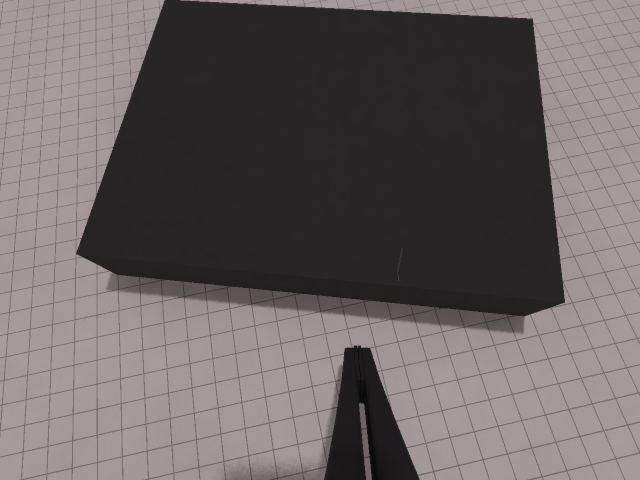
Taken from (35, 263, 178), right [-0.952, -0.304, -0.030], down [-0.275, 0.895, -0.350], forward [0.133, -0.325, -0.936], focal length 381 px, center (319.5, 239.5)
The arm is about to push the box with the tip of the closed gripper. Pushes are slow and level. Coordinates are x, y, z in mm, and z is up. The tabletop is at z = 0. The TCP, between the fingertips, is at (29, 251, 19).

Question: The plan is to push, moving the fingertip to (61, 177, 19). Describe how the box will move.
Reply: It slides along with almost no turn.

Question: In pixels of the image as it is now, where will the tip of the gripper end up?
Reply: (334, 179)

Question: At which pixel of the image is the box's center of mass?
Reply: (329, 144)

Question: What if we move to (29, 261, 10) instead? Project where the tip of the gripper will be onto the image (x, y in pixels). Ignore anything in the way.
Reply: (348, 383)

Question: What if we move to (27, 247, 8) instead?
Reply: (361, 350)
